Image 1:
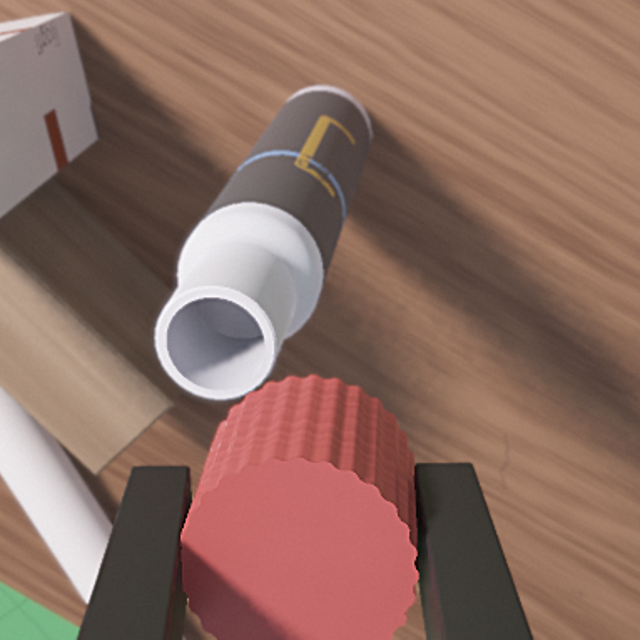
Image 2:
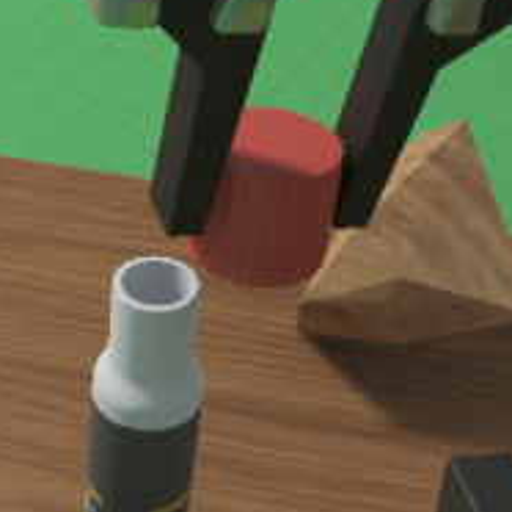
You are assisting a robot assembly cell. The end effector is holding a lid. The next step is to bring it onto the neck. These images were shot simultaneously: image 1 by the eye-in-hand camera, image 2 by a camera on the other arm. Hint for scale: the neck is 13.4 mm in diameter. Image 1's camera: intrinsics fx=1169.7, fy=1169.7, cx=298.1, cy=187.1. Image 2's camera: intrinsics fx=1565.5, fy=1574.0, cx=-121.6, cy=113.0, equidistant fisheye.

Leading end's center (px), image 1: (311, 471)
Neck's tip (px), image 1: (215, 344)
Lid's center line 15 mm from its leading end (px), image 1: (299, 551)
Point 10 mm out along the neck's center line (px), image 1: (194, 385)
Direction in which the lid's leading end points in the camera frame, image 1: [0.08, -0.23, 0.97]
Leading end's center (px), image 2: (255, 248)
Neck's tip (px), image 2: (156, 282)
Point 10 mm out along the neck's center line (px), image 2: (160, 230)
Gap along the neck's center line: 10.5 mm
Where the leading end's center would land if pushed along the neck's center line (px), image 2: (248, 303)
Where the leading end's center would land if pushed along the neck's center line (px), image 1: (324, 421)
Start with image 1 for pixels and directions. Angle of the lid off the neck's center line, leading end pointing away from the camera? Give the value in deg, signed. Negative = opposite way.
5
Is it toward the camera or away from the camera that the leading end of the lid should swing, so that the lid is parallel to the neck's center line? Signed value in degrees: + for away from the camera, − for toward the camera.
-5
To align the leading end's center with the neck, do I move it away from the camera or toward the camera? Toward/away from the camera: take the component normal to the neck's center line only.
Toward
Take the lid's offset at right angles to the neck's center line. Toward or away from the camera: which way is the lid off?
Away from the camera
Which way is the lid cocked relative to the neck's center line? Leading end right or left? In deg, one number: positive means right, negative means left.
-2
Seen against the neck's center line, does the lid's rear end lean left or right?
Right
